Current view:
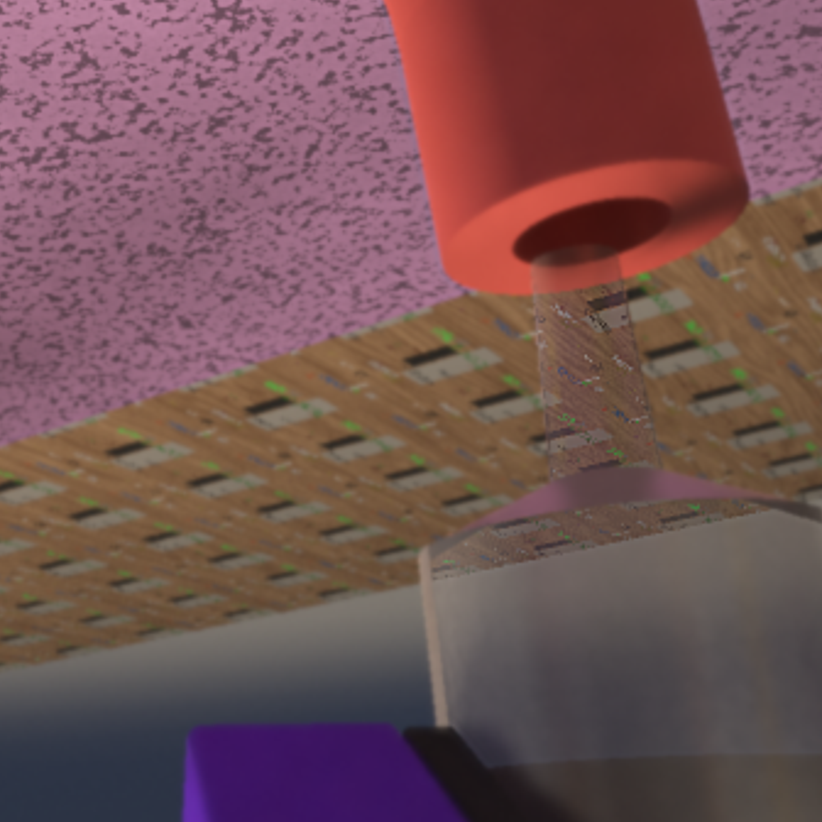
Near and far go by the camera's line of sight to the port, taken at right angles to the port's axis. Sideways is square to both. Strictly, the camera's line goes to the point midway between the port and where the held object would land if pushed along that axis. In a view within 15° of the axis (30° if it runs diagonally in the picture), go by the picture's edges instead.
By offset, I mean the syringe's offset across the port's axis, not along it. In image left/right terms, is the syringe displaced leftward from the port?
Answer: Yes
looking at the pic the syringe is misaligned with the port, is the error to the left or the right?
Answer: to the left
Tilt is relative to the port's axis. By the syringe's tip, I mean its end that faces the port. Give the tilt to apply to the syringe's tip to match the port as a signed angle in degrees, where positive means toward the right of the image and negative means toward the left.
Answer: -4°
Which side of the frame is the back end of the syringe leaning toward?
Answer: Left
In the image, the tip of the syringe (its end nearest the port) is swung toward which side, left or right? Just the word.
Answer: right
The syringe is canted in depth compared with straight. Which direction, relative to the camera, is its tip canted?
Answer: Toward the camera
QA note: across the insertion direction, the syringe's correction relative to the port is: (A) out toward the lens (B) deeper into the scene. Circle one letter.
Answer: A
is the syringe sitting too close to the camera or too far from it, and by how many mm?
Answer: too far from the camera, 2.1 mm
